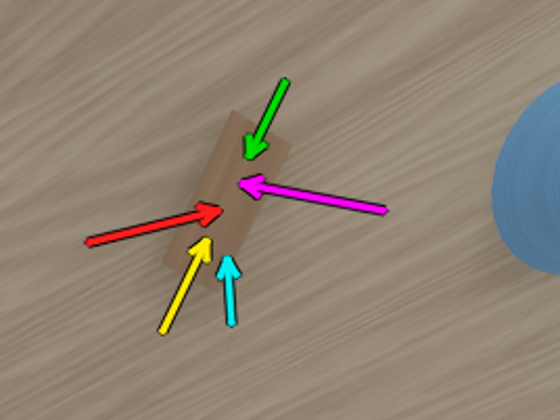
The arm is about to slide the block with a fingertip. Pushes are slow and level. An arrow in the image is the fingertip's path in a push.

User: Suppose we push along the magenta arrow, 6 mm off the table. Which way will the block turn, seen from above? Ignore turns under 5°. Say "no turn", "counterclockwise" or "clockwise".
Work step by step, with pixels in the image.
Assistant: The push goes from [383, 210] to [243, 184].
In the image, it goes mostly left.
The center of mass is at [224, 206].
The push's line passes above the center of mass.
Pushing left, above the center of mass, turns it counterclockwise.
Answer: counterclockwise
